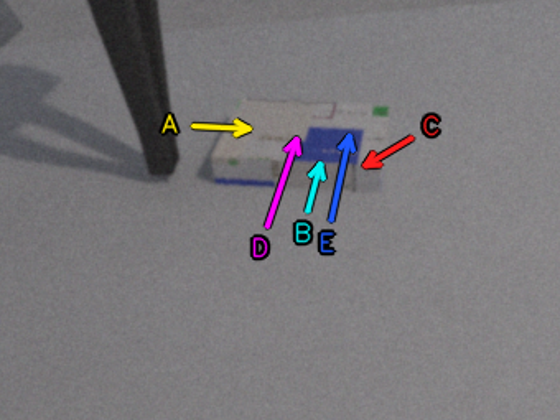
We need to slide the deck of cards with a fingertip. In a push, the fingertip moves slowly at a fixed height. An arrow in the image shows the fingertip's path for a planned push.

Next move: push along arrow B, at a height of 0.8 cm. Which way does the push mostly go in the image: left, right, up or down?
up

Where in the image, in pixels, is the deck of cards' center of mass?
(306, 142)

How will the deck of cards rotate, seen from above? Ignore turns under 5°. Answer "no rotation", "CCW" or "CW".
CCW
